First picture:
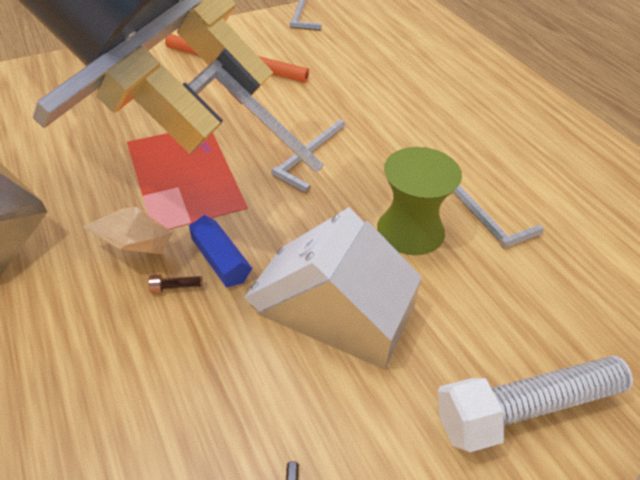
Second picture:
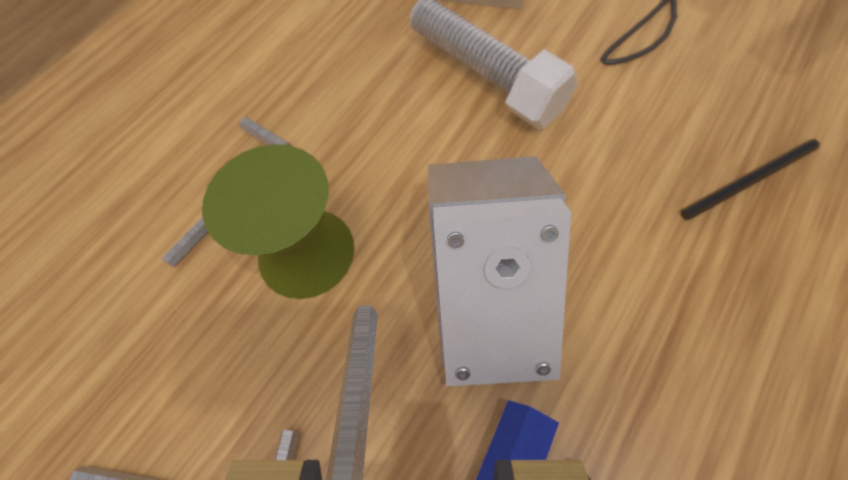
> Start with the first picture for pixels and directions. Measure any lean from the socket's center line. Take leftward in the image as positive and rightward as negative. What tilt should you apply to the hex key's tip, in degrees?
2.8°

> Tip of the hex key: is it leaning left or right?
Right.

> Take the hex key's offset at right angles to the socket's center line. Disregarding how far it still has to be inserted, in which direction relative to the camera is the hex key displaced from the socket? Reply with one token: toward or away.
away

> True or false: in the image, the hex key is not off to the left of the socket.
True

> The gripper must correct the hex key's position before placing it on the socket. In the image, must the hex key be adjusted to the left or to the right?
To the left

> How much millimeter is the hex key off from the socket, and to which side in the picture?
28.1 mm to the right
